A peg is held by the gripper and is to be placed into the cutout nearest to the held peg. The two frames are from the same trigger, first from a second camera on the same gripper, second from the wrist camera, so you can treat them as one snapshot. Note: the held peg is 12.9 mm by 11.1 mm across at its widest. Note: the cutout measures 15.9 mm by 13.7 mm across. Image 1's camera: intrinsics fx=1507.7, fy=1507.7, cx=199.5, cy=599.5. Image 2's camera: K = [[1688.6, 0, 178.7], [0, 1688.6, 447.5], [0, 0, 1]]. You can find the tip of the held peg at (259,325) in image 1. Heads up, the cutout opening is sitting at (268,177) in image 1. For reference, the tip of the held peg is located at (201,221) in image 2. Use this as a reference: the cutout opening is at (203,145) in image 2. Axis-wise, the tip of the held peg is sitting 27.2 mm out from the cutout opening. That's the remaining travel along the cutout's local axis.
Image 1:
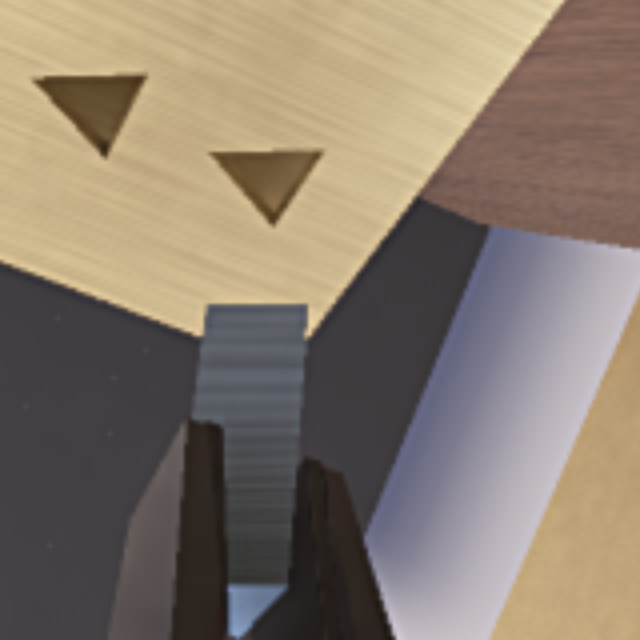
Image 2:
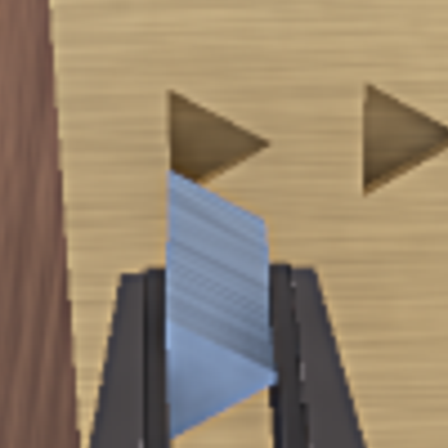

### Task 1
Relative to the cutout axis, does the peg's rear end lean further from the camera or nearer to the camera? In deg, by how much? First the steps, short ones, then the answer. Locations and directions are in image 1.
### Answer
If it were straight, the peg would be seen about 47° from end-on
It's seen about 47° from end-on
Its rear end leans 47 - 47 = 0°
So: 0 degrees
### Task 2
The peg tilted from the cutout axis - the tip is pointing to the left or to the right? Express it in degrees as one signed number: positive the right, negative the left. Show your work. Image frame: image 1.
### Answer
Tip at (259,325)
30 mm back along its center line: (240,515)
If it were straight, that would be at (240,515)
The difference has a component of 0.2 px to the right
At about 8.64 px/mm, that's 0.2 / 8.64 = 0.0 mm
Its rear end leans asin(0.0 / 30) = 0° that way
So: 0
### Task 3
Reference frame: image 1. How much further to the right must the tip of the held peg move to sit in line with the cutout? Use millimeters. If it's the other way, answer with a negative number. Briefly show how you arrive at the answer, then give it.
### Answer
Tip at (259,325), cutout at (268,177)
Gap along the axis ≈ 27.2 mm
Pushed straight in, it lands at (274,178)
Its miss has a component of 5.3 px to the right
Scale that way ≈ 7.33 px/mm
Offset = 5.3 / 7.33 = 0.7 mm
So: -0.7
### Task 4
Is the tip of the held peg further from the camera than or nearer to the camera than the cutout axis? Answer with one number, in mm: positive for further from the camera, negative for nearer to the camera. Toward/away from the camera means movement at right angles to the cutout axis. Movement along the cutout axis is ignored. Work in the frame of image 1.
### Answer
0.1
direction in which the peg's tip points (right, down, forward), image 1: [0.09, -0.83, 0.54]
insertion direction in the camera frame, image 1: [0.09, -0.83, 0.54]
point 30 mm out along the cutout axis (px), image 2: (207,228)
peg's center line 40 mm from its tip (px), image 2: (206,369)
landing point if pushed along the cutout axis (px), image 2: (198,147)
